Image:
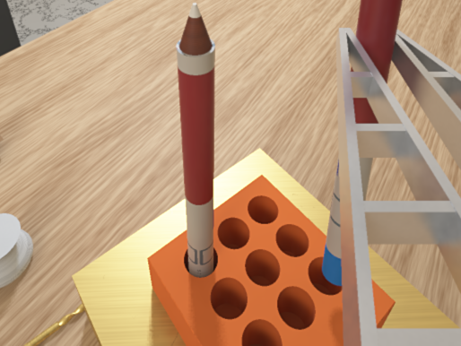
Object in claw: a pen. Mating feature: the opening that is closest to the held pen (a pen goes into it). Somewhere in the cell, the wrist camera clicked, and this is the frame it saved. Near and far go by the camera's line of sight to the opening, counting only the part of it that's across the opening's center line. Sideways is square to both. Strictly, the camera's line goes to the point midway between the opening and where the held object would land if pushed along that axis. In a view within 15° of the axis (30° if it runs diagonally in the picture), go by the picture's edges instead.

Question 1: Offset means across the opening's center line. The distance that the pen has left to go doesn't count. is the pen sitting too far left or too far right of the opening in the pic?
too far right
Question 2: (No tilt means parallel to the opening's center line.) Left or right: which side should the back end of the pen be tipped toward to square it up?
Right
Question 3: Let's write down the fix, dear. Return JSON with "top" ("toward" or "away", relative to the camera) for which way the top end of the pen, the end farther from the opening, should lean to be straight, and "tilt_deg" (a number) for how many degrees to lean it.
{"top": "toward", "tilt_deg": 9.3}
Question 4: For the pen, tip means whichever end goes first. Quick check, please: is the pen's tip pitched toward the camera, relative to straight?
Yes
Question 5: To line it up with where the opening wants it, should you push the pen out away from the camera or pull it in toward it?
Push out
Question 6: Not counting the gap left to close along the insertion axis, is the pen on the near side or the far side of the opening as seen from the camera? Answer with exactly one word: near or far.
near
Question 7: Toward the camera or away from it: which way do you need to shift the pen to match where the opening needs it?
Away
